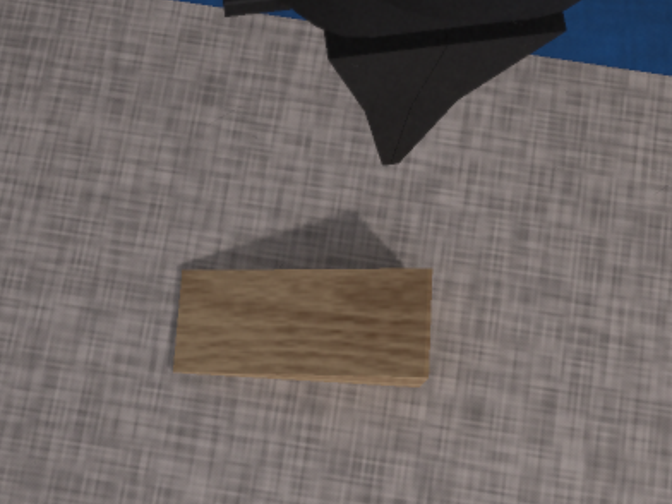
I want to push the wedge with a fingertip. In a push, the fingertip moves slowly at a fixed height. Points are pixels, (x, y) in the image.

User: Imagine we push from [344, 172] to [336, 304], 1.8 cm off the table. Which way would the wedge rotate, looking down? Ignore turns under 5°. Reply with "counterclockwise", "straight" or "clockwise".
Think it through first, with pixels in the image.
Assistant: In the image, it goes mostly down.
The center of mass is at [334, 326].
The push's line passes through the center of mass.
Pushing down, through the center of mass, slides it with almost no turn.
Answer: straight
